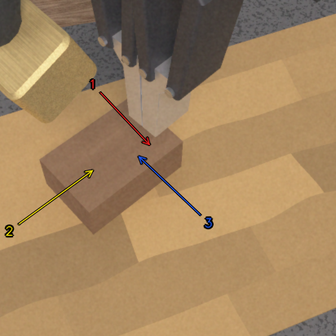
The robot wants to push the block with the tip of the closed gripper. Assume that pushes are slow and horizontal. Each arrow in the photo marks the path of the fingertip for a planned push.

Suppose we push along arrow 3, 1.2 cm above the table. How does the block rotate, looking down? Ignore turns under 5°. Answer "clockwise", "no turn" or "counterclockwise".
counterclockwise
